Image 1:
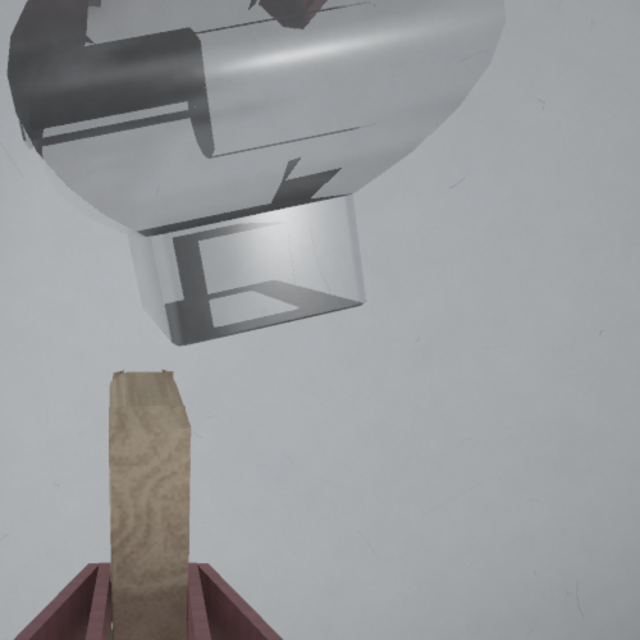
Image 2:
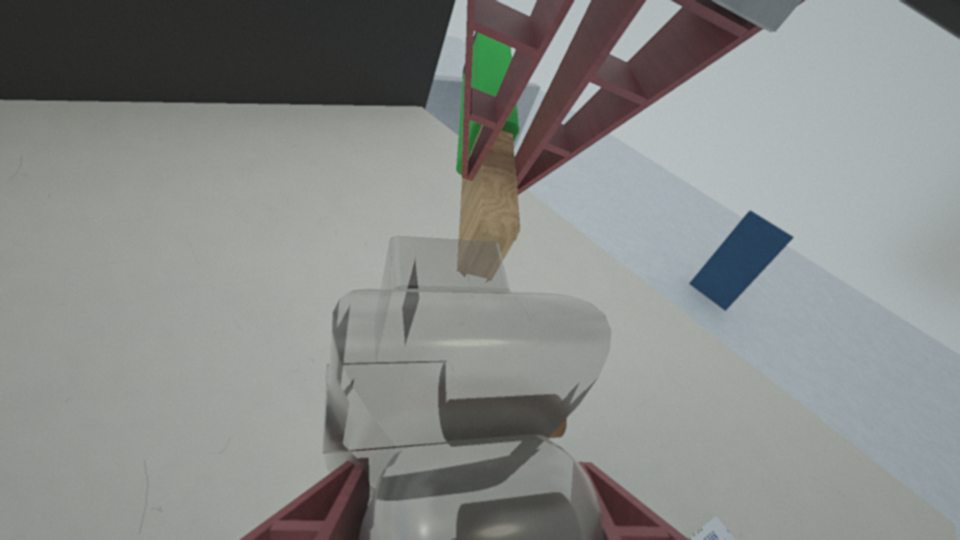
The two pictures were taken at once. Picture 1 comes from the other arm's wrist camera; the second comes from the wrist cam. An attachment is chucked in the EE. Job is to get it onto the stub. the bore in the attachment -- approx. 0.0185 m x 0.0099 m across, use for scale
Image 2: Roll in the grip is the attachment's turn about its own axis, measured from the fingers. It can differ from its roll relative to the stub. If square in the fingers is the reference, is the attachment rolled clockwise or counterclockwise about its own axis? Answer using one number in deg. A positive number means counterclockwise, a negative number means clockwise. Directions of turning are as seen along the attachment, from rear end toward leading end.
-15
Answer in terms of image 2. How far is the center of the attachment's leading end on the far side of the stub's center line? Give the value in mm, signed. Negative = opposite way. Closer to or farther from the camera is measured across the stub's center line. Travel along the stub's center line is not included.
-1
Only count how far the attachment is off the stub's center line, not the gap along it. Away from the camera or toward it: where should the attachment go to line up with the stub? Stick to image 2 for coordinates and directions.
Away from it
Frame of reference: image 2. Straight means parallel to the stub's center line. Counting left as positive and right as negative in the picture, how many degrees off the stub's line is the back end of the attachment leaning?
-10°
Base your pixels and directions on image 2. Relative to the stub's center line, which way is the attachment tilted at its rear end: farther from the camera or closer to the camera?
farther
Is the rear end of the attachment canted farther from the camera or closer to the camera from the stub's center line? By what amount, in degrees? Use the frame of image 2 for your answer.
5 degrees farther
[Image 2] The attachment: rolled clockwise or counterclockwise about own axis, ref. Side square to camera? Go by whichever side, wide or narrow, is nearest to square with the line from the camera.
clockwise
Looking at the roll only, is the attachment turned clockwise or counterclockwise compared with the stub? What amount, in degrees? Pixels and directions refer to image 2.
4 degrees counterclockwise
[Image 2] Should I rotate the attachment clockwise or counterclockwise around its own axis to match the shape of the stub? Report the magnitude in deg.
4 degrees clockwise
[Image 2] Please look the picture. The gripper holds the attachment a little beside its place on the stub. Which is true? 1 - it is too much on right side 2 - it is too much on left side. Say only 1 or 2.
2
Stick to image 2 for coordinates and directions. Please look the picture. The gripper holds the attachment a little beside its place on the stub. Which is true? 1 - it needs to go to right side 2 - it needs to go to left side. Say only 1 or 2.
1
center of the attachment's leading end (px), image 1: (235, 306)
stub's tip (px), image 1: (145, 387)
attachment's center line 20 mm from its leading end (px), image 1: (207, 143)
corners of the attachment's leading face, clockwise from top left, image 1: (141, 308), (275, 279), (372, 303), (175, 348)
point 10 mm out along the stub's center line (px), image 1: (145, 308)
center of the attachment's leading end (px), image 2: (431, 285)
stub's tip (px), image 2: (487, 257)
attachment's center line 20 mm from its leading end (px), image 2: (443, 373)
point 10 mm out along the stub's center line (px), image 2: (487, 291)
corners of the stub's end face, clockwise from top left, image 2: (482, 226), (518, 236), (491, 284), (458, 276)
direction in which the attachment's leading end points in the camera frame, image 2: [-0.16, -0.77, 0.61]
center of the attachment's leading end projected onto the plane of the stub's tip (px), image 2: (435, 252)
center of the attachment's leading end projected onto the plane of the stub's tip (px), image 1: (233, 380)
